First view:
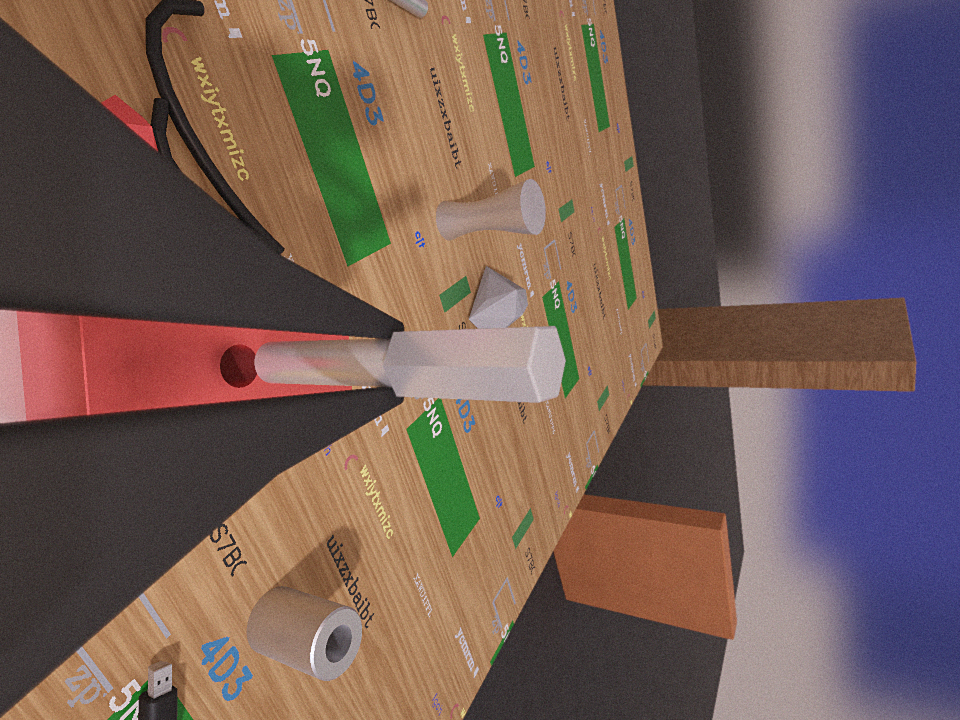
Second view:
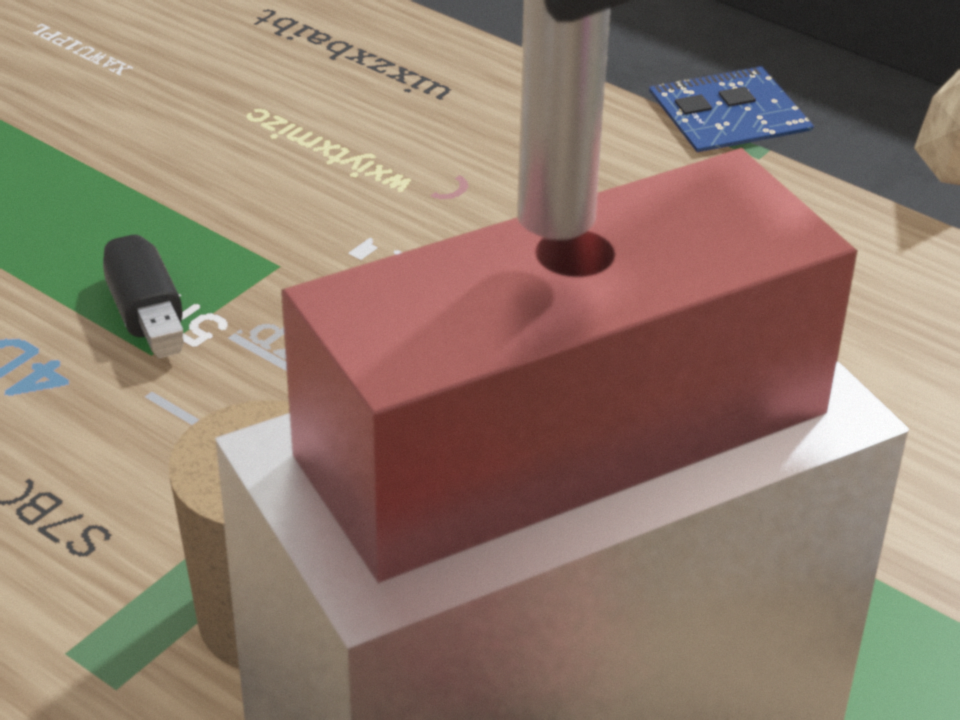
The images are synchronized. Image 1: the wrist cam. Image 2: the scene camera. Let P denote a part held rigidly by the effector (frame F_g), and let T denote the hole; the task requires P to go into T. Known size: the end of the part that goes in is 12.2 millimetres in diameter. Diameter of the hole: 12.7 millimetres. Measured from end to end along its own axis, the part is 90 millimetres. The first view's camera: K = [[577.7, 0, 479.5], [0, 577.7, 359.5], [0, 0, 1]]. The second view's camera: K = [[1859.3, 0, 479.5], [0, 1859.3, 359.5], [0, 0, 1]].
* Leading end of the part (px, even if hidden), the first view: (270,362)
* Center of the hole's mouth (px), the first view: (239,366)
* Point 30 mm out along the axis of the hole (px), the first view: (309,366)
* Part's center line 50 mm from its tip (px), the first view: (402,362)
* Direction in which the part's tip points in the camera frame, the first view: [-0.84, 0.00, 0.54]
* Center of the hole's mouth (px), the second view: (575,252)
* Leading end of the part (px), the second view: (556,220)
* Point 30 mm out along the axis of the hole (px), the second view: (585,90)
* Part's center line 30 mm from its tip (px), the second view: (564,51)
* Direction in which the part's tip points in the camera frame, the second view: [-0.02, 0.76, 0.65]
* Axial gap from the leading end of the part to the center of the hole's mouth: 8.2 mm
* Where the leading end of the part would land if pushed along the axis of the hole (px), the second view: (553,263)
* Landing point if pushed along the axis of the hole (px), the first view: (252,362)

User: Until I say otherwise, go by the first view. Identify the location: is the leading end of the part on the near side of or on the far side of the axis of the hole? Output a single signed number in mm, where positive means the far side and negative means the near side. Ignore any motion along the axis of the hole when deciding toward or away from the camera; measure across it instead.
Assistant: 4.3

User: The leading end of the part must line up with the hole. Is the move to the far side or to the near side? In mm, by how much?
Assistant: Near side, 4.3 mm
